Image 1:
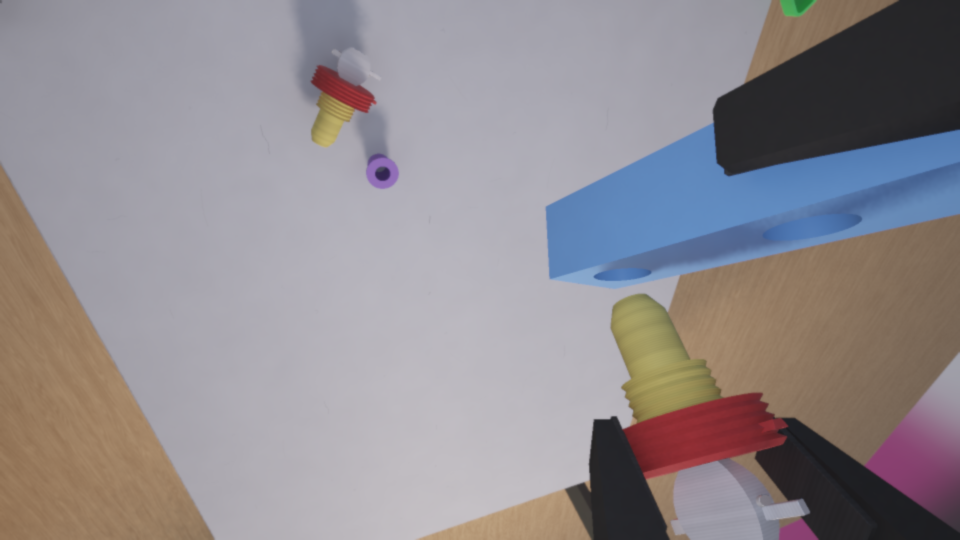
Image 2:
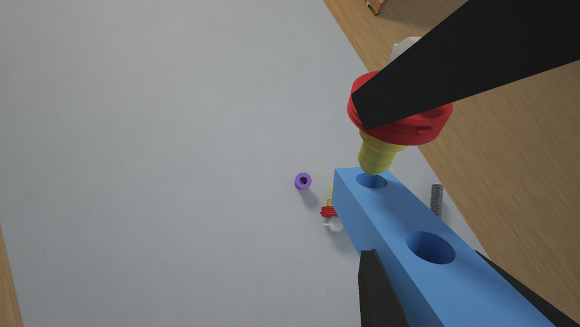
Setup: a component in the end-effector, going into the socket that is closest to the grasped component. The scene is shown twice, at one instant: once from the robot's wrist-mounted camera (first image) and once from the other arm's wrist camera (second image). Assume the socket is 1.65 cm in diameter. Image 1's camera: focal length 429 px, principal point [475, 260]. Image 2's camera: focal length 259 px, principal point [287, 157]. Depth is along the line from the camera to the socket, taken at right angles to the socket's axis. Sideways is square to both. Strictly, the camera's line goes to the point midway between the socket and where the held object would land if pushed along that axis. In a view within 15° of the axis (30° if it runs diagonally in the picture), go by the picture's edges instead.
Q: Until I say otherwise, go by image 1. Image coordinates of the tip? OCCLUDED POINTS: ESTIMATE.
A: [630, 302]
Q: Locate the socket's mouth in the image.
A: [622, 275]
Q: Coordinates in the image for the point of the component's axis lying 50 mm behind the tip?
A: [714, 490]
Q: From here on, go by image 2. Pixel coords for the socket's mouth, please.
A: [371, 180]
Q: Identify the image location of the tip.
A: [371, 167]
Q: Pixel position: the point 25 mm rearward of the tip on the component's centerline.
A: [386, 129]
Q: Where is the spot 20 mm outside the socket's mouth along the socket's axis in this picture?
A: [377, 145]
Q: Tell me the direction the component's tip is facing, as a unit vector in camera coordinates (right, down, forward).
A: [-0.04, 0.70, 0.72]
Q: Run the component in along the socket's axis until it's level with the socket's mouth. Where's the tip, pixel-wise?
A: [368, 181]
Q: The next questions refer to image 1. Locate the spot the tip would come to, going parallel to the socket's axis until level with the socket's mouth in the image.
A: [627, 275]
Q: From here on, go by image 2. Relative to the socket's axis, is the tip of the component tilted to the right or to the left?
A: Left
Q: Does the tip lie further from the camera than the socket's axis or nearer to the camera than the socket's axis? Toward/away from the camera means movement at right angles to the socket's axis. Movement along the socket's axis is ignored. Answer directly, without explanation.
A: Nearer
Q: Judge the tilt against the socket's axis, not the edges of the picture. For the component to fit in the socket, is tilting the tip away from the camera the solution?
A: No
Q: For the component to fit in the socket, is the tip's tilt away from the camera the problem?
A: Yes
